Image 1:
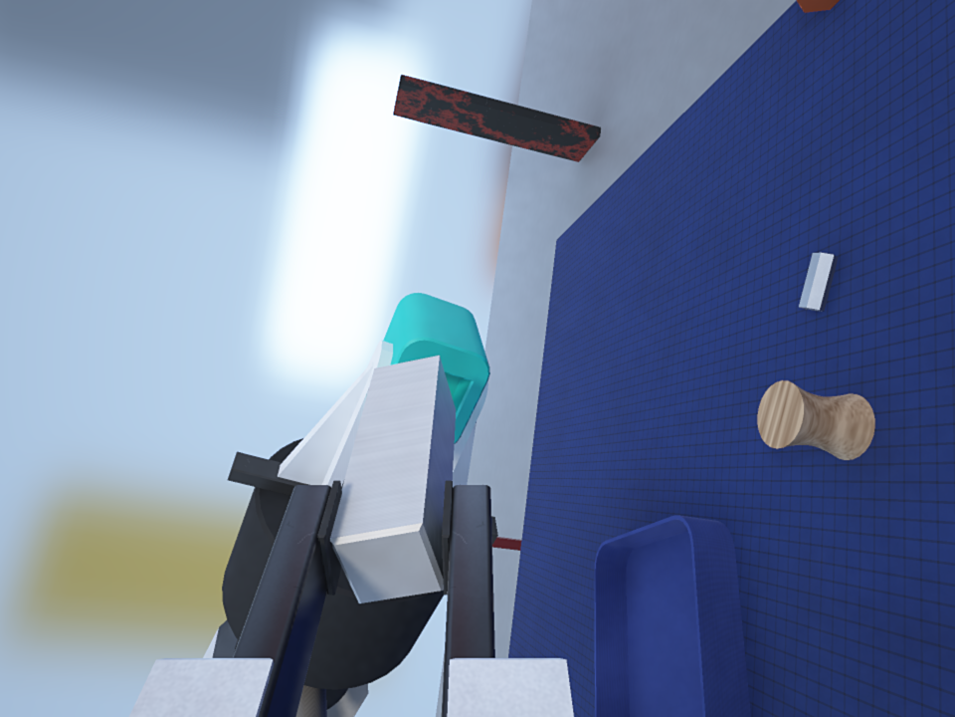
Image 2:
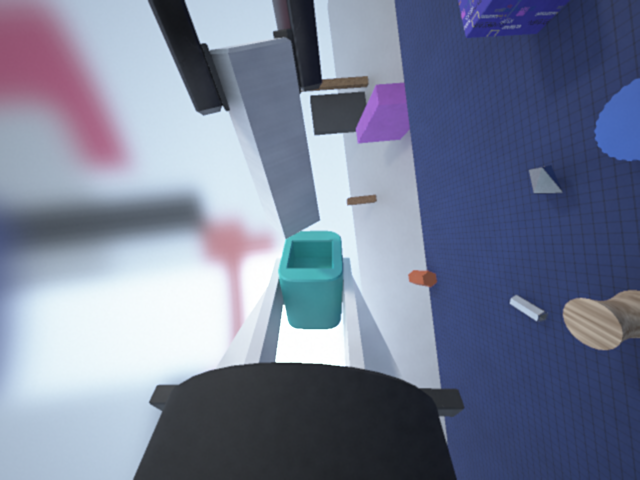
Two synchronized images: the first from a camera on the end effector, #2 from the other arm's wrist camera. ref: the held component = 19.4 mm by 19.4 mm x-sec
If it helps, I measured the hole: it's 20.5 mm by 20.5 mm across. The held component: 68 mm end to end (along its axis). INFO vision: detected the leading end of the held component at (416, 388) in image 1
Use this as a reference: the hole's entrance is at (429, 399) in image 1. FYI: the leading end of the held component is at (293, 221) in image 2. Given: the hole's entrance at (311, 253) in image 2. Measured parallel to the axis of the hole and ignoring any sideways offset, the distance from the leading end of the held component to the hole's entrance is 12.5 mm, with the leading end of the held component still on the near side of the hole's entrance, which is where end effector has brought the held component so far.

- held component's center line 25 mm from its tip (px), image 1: (408, 439)
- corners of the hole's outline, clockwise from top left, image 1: (410, 362), (471, 382), (447, 433), (388, 416)
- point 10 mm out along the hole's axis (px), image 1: (431, 416)
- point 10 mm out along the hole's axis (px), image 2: (310, 236)
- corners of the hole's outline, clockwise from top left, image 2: (293, 240), (331, 240), (332, 267), (287, 267)
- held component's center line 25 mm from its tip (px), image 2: (281, 175)
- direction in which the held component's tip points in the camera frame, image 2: [0.12, 0.73, 0.67]
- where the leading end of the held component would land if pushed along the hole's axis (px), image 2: (295, 242)
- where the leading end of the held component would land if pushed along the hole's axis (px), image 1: (414, 367)
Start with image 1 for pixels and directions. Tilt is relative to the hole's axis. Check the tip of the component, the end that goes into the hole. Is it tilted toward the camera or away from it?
Toward the camera
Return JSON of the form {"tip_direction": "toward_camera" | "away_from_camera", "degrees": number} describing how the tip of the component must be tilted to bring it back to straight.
{"tip_direction": "away_from_camera", "degrees": 2}
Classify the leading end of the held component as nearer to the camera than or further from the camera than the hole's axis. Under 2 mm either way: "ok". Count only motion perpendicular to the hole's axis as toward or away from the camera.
nearer
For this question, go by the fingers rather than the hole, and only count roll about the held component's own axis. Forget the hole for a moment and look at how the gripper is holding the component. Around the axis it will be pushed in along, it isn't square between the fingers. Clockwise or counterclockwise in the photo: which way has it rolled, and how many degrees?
counterclockwise, 13 degrees
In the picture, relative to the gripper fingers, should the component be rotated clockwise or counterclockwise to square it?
It should be rotated clockwise.
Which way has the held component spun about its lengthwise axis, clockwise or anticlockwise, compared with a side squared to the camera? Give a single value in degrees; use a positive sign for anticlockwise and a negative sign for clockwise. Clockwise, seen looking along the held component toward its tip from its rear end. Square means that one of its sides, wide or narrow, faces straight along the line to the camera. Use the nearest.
23
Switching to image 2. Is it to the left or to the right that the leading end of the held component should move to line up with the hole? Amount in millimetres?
7.3 mm right
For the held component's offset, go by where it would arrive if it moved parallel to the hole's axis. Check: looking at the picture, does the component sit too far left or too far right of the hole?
Too far left
